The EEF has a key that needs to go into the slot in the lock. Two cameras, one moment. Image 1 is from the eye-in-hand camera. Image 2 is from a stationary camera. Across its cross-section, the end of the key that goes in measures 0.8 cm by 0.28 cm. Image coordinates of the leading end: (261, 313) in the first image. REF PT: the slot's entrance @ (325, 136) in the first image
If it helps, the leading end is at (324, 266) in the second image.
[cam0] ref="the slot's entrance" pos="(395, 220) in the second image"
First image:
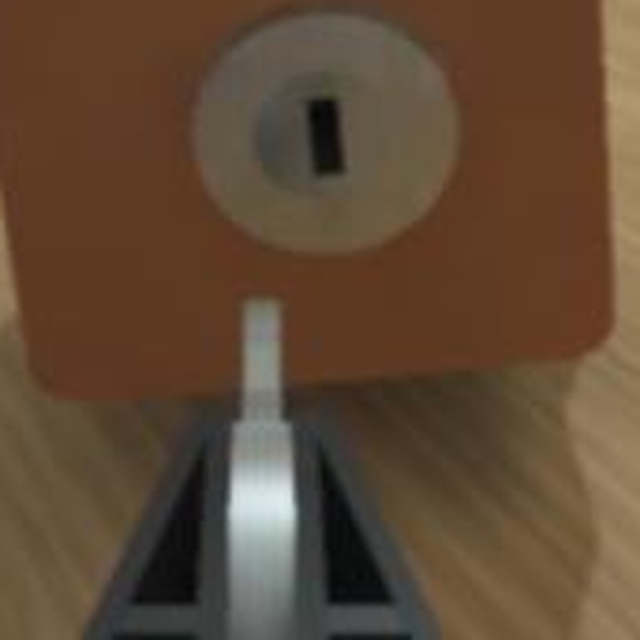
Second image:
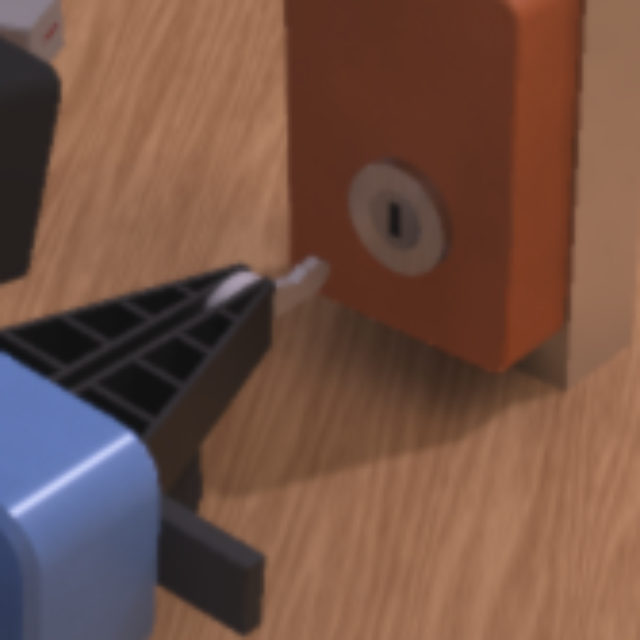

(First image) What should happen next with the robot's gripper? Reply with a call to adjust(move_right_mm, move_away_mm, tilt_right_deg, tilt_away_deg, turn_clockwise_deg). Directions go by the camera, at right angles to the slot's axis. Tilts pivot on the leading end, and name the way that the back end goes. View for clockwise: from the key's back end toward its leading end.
adjust(6.5, -7.3, 0, 0, -6)
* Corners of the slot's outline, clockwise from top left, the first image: (305, 98), (338, 95), (345, 174), (313, 177)
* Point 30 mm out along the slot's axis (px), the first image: (345, 351)
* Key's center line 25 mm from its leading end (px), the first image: (261, 558)
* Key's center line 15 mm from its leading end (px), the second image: (279, 294)
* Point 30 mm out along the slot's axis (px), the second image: (306, 276)
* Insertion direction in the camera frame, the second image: [0.54, -0.53, 0.66]
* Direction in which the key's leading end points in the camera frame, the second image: [0.54, -0.53, 0.66]
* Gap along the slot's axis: 15.7 mm
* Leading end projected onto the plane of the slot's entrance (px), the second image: (370, 237)
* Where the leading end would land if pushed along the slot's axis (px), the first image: (261, 206)
